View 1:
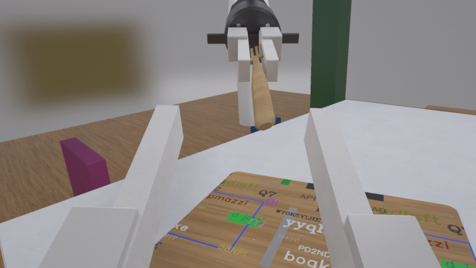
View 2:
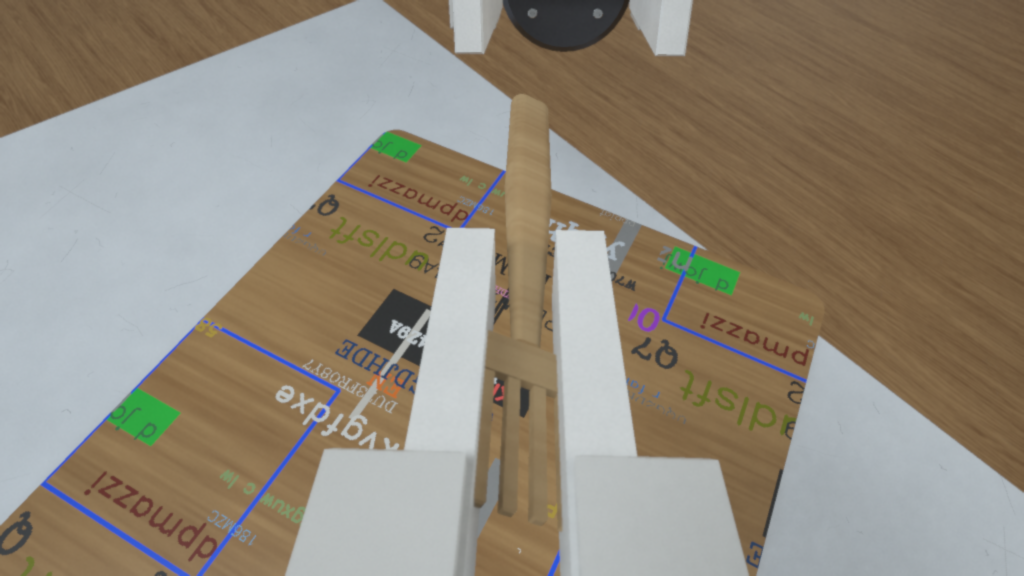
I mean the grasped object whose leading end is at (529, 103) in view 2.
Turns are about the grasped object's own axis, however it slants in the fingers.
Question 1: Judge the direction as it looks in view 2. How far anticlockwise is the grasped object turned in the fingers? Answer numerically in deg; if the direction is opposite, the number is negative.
-25
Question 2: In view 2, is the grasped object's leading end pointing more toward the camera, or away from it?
away
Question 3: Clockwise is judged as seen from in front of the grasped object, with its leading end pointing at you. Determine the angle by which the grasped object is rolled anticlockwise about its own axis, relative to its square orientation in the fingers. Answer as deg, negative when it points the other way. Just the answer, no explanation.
25
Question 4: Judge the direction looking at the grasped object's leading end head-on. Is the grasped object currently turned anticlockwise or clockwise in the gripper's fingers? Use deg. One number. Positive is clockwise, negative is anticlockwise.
-25
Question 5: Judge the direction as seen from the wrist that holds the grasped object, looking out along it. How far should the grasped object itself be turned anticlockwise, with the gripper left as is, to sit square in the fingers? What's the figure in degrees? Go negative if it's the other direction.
25
